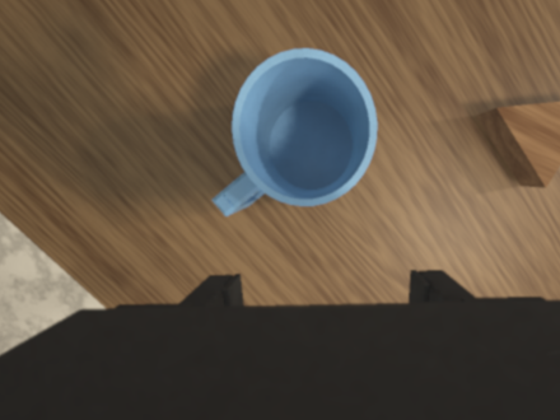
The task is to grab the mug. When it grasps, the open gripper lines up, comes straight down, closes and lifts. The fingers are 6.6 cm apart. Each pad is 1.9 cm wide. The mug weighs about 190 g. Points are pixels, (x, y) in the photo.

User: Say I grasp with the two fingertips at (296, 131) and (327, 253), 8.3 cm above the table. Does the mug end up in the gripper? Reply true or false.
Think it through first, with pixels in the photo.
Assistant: Way in: clear.
The fingers overlap it by 0.8 cm from their tips.
Width at the pads: 0.5 cm
Once gripped, the pads press on it about 5° from head-on.
Weight: about 190 g
Center of mass: (301, 149), 3.0 cm horizontally from the middle of where it's gripped
The pads can hold that.
Answer: true
